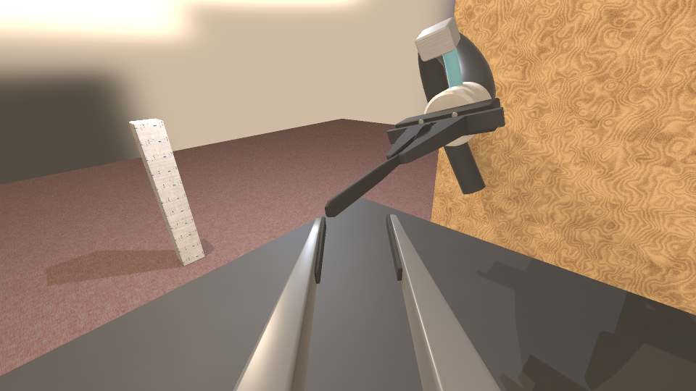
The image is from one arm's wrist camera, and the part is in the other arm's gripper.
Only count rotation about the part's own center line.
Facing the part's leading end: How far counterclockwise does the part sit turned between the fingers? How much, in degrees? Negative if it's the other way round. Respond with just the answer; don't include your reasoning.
-16
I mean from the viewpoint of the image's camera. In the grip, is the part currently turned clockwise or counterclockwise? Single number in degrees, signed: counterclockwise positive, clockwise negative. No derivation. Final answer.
-16
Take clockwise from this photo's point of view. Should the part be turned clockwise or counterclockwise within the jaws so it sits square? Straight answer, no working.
Counterclockwise
